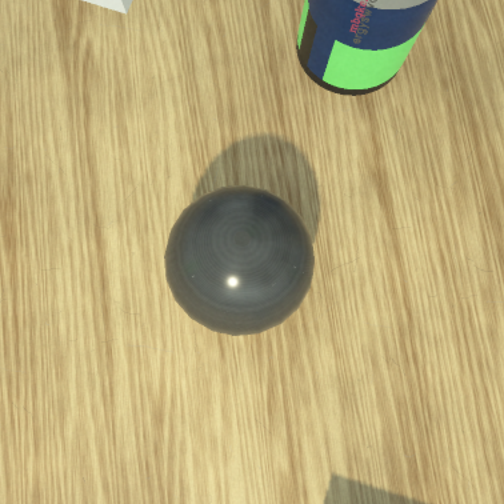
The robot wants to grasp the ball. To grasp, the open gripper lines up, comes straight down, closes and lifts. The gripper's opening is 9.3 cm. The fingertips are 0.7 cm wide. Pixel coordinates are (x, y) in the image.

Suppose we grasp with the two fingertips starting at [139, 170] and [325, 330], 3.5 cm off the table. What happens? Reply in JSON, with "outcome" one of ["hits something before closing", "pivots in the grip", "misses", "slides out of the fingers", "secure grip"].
{"outcome": "secure grip"}
